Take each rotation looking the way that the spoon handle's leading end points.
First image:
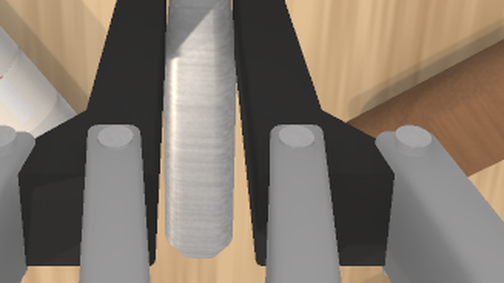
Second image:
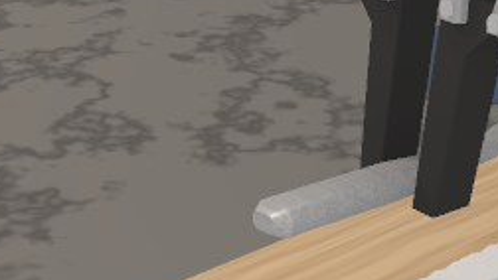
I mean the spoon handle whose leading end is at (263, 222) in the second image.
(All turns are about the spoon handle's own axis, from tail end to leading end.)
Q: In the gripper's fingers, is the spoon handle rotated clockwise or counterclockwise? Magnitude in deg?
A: 4° clockwise
